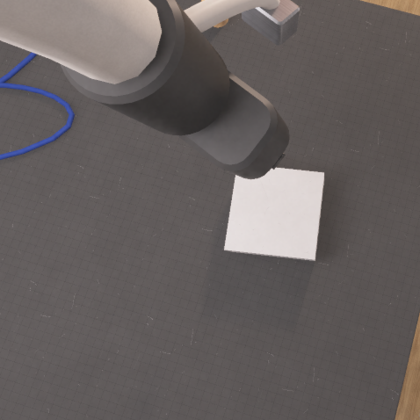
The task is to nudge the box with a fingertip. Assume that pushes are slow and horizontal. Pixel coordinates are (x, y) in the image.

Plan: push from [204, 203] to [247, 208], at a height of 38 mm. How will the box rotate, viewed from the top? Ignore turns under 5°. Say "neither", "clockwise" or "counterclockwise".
neither
